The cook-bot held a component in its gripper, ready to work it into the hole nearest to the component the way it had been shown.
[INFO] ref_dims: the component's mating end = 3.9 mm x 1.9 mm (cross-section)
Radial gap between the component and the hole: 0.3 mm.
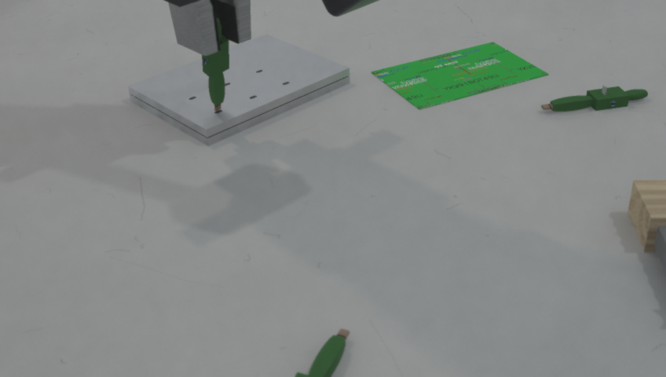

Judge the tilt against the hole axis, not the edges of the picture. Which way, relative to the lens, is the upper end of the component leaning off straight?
Toward the lens

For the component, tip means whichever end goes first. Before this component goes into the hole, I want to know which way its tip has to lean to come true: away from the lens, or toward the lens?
Toward the lens

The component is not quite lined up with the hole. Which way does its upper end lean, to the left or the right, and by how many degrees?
To the right, 3°

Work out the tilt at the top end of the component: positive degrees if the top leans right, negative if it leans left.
+3°

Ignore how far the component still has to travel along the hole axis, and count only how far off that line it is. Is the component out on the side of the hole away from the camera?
Yes

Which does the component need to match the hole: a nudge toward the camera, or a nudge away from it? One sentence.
It needs a nudge toward the camera.
